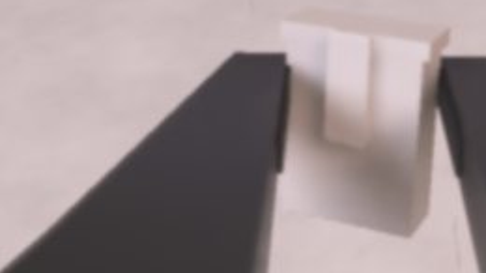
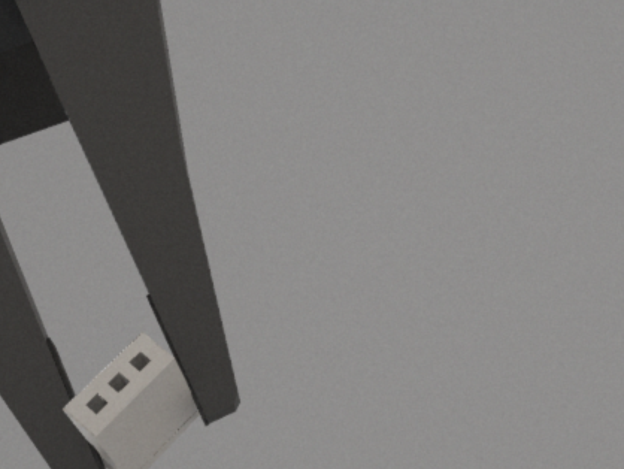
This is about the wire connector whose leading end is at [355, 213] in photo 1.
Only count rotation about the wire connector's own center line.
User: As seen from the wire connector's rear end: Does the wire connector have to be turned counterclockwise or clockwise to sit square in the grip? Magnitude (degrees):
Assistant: 23° counterclockwise
